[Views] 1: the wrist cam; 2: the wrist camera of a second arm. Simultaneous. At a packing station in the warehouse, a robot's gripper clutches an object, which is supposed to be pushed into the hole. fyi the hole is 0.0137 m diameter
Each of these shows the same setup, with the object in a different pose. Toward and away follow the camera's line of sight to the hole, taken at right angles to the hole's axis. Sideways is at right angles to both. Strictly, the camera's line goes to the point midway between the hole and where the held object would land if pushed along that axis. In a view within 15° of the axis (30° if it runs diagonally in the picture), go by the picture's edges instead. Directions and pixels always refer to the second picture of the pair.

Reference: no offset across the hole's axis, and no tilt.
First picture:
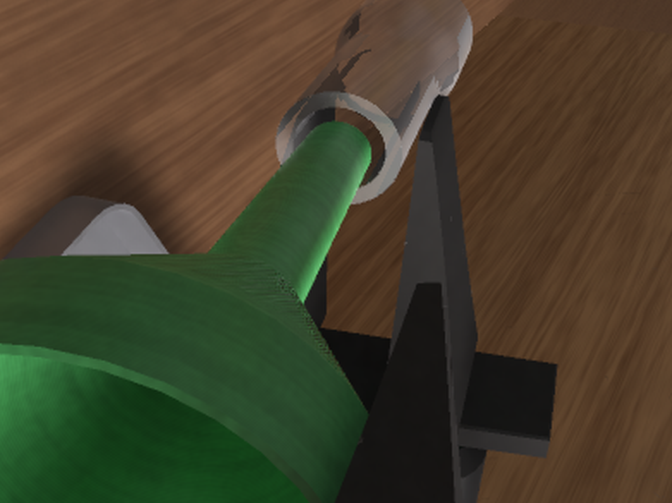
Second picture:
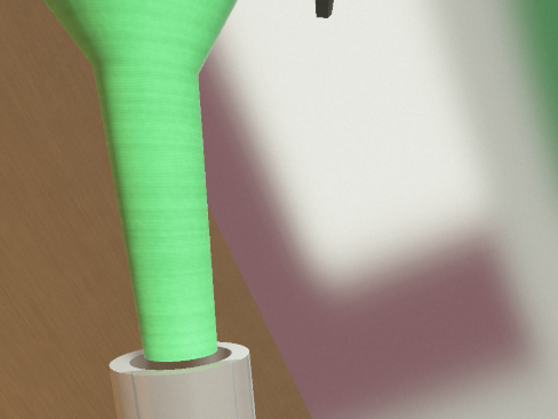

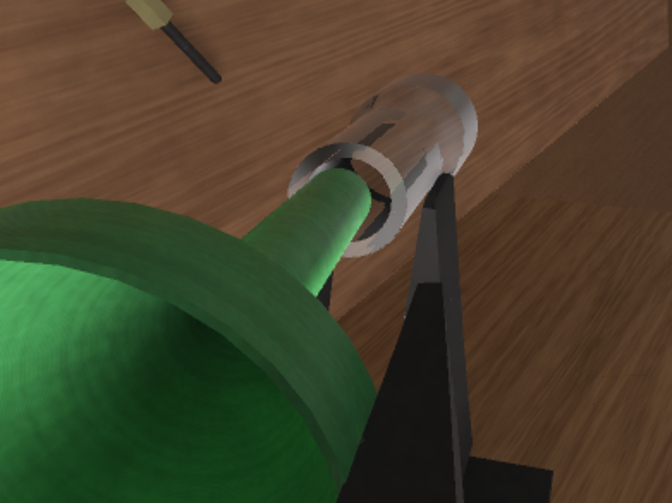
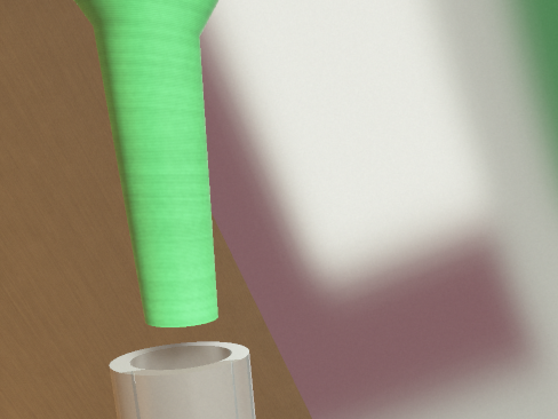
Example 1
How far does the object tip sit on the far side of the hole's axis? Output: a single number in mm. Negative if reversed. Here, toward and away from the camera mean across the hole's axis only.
+2
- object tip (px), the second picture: (182, 318)
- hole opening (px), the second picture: (182, 356)
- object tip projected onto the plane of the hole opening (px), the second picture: (186, 353)

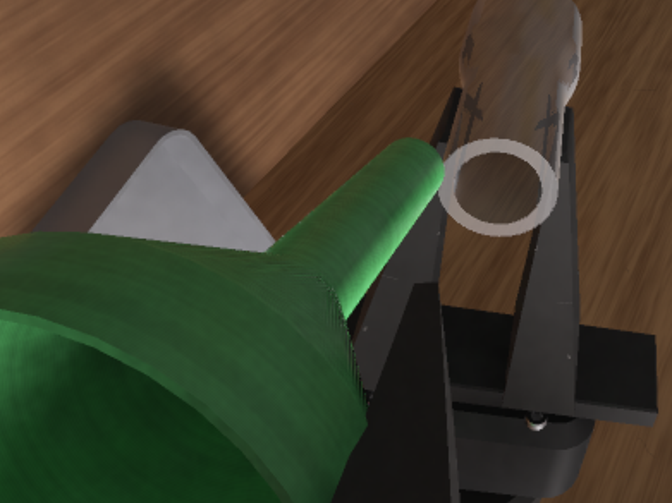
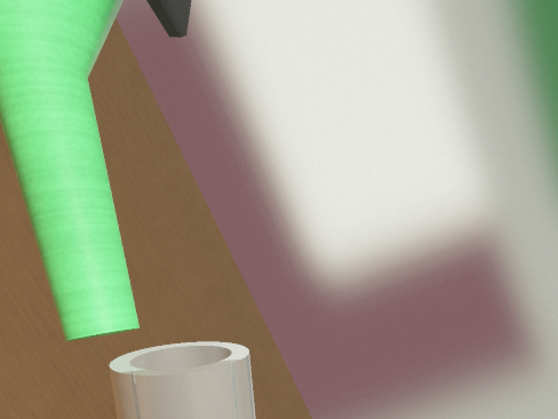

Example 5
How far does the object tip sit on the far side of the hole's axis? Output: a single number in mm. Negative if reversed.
+9
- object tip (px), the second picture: (103, 334)
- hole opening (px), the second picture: (182, 356)
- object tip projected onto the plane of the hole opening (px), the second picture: (106, 351)
